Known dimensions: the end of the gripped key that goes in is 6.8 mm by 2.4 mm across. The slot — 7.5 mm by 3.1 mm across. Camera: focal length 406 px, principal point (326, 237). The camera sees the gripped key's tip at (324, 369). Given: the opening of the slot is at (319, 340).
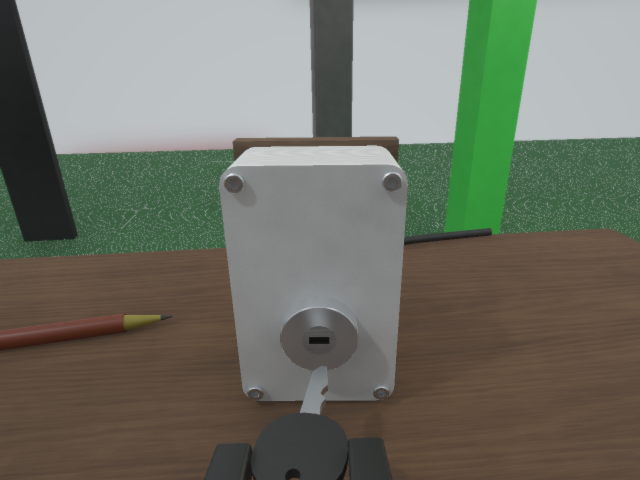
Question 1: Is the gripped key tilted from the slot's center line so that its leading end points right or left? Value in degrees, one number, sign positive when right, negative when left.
10
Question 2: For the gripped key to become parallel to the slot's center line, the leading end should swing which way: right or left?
Left
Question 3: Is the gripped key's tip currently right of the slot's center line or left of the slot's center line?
Right
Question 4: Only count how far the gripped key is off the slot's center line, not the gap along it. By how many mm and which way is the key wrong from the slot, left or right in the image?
2.0 mm right
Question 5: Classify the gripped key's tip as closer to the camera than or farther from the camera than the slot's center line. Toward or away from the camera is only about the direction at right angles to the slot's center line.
Farther
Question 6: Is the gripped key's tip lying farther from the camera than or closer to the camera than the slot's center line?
Farther
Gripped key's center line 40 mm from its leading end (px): (296, 469)
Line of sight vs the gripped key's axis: 42 deg
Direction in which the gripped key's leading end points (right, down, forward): [0.18, -0.38, 0.91]
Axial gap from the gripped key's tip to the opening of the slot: 8.5 mm
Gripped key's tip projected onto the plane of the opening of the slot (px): (324, 353)
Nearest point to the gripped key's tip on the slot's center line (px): (318, 355)
